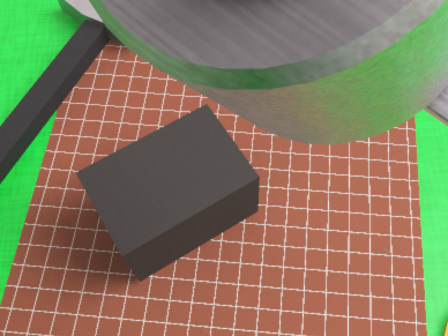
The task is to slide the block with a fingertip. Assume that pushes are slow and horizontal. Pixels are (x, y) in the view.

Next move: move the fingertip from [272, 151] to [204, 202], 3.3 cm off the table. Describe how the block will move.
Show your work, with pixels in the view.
In the view, it goes mostly left.
The center of mass is at [173, 193].
The push's line passes below the center of mass.
Pushing left, below the center of mass, turns it clockwise.
Answer: It slides, and turns clockwise by about 20° (seen from above).
